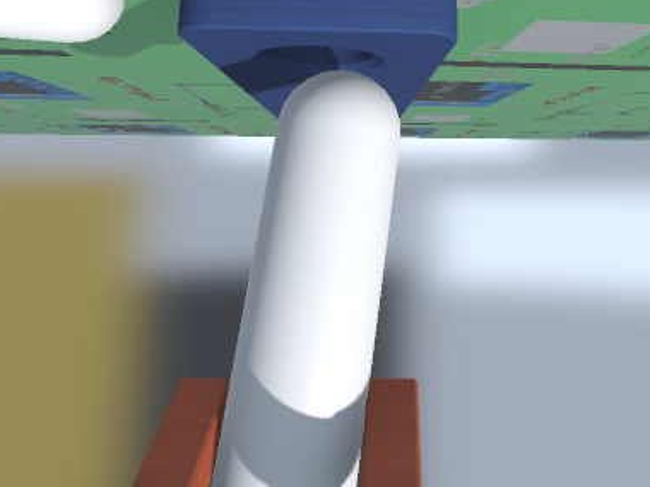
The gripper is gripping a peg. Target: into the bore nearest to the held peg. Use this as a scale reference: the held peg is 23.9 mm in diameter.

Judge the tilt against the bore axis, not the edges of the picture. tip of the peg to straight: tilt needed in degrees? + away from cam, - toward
-2°

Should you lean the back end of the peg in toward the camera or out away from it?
away

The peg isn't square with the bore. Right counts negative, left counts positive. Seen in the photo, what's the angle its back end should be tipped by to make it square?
-8°

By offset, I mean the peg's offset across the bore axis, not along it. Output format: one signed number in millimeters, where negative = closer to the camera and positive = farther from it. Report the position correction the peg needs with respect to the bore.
8

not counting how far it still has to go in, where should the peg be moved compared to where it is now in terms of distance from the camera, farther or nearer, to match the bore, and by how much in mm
farther, 8 mm

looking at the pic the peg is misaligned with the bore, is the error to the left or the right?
to the right

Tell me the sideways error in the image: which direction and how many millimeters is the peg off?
Right, 6 mm

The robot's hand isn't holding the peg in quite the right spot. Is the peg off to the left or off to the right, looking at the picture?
It's off to the right.
